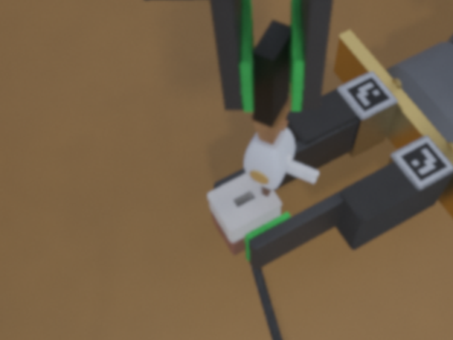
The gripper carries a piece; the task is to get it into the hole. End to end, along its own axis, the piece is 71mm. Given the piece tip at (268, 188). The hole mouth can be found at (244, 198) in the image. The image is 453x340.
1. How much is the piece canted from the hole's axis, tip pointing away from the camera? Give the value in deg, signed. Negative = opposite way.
0
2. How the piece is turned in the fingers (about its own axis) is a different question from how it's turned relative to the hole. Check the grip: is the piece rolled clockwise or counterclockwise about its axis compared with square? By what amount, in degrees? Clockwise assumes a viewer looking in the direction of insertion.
clockwise, 26°
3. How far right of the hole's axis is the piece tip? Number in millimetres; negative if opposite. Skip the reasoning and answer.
8
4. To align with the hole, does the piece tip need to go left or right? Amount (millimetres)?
left, 8 mm
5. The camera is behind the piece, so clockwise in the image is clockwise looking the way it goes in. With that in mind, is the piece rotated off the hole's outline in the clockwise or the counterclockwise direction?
It's rotated off in the counterclockwise direction.
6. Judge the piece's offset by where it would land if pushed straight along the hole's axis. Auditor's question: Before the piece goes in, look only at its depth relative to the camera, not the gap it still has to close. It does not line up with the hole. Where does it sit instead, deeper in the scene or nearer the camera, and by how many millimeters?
Deeper in the scene, 3 mm
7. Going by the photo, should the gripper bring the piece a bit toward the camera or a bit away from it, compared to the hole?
A bit toward the camera, 3 mm.
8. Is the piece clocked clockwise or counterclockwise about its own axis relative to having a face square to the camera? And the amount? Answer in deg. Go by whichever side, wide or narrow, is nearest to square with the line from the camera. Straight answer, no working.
clockwise, 24°
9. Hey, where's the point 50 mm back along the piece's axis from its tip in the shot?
(271, 96)
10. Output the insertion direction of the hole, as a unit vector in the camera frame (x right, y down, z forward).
[0.02, 0.42, 0.91]
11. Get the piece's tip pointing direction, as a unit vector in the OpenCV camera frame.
[0.00, 0.43, 0.90]
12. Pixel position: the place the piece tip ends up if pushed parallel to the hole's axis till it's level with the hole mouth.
(268, 190)
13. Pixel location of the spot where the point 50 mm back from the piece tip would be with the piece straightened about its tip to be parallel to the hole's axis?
(268, 98)
